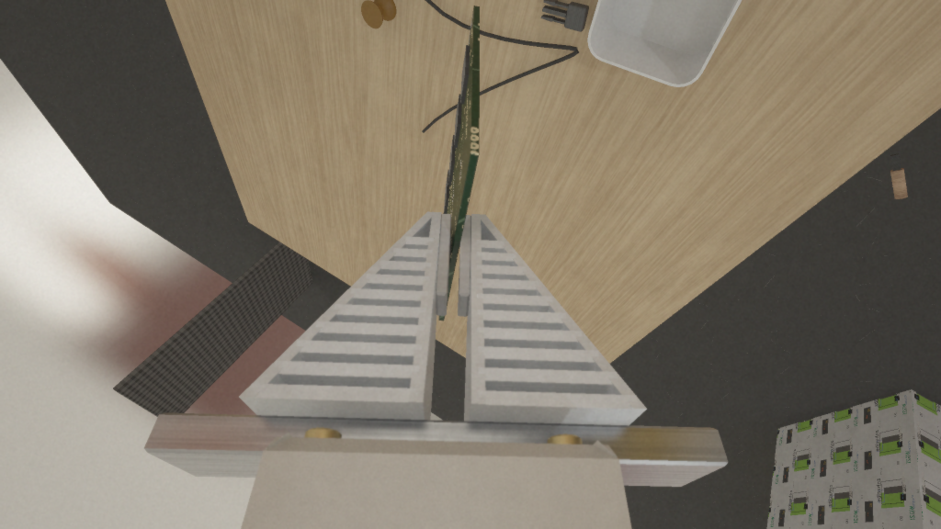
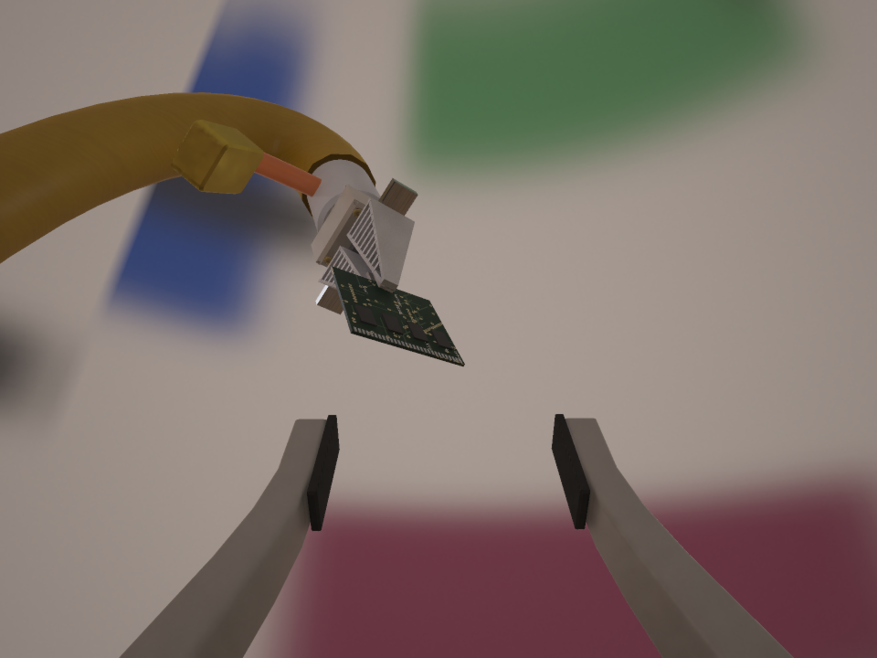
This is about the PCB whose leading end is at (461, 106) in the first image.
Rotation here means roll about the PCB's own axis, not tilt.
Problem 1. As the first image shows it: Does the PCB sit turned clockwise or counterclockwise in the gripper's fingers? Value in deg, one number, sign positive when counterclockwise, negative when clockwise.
-5.8
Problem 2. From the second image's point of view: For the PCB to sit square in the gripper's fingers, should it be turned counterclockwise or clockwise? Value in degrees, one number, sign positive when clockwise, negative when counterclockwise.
+5.8
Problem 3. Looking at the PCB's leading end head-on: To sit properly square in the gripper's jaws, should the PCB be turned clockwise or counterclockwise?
Clockwise
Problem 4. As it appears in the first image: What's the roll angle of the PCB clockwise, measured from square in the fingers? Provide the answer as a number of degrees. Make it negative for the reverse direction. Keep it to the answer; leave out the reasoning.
+5.8
